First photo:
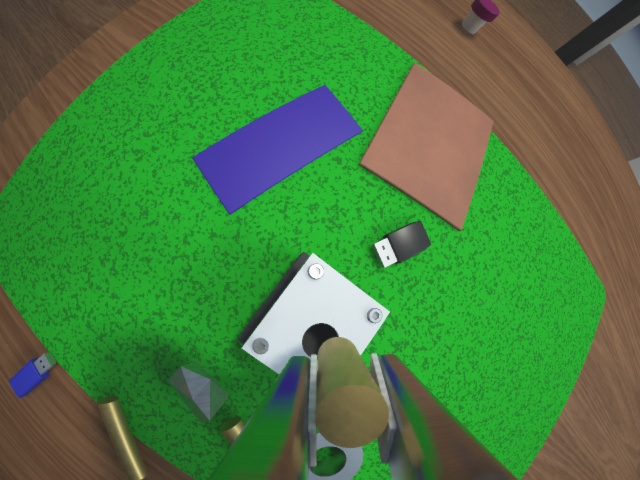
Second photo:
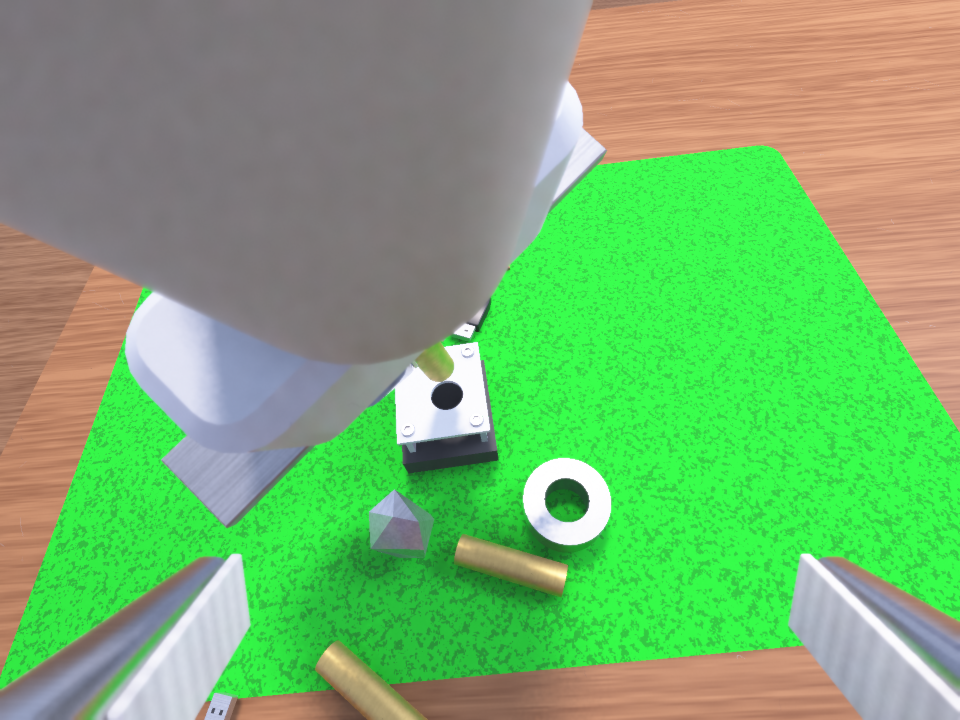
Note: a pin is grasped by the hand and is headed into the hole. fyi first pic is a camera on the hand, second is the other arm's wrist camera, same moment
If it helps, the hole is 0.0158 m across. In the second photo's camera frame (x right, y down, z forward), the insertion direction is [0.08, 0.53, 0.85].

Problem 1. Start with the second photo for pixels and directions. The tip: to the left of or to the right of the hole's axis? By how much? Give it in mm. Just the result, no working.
0 mm
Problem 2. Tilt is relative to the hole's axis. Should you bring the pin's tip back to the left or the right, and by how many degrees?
The left, 10°
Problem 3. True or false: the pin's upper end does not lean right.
true
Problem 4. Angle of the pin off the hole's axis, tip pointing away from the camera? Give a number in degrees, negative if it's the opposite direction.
6
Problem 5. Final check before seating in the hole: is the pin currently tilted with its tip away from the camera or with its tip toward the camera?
It is tilted with its tip 6° away from the camera.
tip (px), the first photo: [337, 356]
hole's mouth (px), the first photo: [320, 341]
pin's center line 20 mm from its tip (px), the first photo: [342, 373]
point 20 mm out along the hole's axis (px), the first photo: [332, 351]
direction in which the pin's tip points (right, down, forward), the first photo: [0.00, 0.13, 0.99]
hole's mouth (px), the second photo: [446, 395]
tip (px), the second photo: [439, 367]
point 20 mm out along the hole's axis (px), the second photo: [440, 373]
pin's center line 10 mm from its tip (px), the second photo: [432, 358]
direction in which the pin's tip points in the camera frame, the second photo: [0.22, 0.38, 0.90]
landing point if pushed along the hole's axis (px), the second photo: [447, 395]
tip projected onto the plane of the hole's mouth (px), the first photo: [321, 342]
